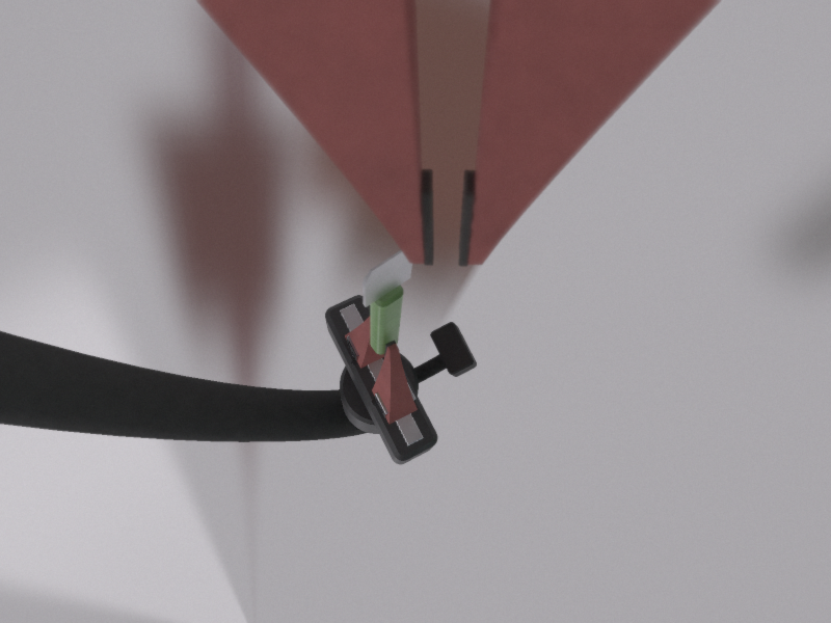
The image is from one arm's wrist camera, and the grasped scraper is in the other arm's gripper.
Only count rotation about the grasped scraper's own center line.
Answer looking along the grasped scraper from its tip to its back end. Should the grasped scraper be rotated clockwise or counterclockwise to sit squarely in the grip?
clockwise
